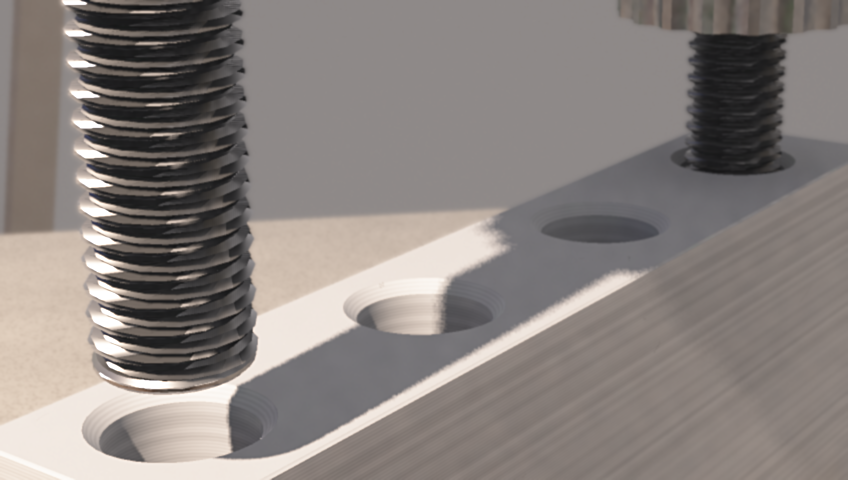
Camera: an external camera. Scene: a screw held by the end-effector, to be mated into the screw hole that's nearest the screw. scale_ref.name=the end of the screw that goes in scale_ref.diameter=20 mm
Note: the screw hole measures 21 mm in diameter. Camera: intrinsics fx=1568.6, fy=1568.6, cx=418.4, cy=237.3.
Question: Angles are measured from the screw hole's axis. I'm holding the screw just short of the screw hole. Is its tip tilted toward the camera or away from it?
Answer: Away from the camera.

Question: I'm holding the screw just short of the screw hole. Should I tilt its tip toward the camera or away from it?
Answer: Toward the camera.

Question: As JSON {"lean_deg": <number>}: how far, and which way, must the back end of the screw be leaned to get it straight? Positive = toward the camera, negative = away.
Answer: {"lean_deg": -4}

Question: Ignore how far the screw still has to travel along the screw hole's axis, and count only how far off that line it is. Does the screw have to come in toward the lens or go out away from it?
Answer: out

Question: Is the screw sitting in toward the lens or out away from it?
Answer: in
